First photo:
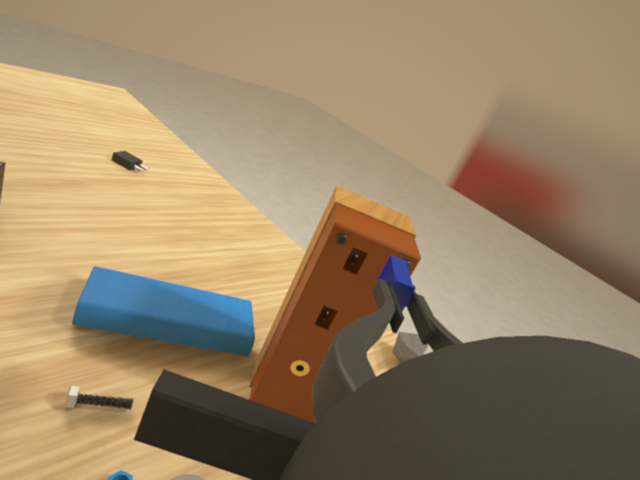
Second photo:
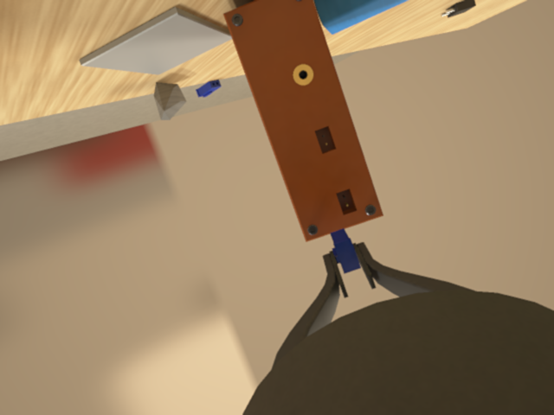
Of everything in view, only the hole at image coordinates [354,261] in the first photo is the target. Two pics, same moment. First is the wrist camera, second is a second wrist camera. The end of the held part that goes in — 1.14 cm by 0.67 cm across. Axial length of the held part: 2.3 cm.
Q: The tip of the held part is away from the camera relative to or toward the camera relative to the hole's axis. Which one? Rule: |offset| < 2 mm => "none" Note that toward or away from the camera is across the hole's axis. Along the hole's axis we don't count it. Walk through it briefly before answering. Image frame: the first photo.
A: Tip at (391, 269), hole at (354, 261)
Gap along the axis ≈ 21.7 mm
Pushed straight in, it lands at (387, 246)
Its miss has a component of 11.1 px toward the camera
Scale that way ≈ 2.05 px/mm
Offset = 11.1 / 2.05 = 5.4 mm
Answer: Toward
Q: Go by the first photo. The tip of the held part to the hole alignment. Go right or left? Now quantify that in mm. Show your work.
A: Tip at (391, 269), hole at (354, 261)
Gap along the axis ≈ 21.7 mm
Pushed straight in, it lands at (387, 246)
Its miss has a component of 33.8 px right
Scale that way ≈ 2.28 px/mm
Offset = 33.8 / 2.28 = 14.8 mm
Answer: Left, 14.8 mm
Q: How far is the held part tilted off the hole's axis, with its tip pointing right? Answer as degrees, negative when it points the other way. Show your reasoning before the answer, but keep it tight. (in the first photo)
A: Tip at (391, 269)
20 mm back along its center line: (397, 295)
If it were straight, that would be at (397, 295)
The difference has a component of 0.0 px right
At about 2.87 px/mm, that's 0.0 / 2.87 = 0.0 mm
Its tail end leans asin(0.0 / 20) = 0° that way
Answer: 0
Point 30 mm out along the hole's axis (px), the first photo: (356, 296)
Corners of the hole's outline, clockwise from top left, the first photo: (353, 247), (368, 253), (356, 275), (342, 269)
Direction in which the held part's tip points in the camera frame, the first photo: [0.05, -0.40, 0.91]
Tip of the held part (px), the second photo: (340, 241)
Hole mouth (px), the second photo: (346, 202)
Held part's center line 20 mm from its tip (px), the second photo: (346, 254)
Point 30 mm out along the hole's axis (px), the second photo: (355, 213)
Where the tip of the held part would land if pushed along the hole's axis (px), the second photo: (336, 230)
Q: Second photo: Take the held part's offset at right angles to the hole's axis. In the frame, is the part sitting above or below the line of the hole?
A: Below
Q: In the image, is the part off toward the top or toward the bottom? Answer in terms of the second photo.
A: Bottom
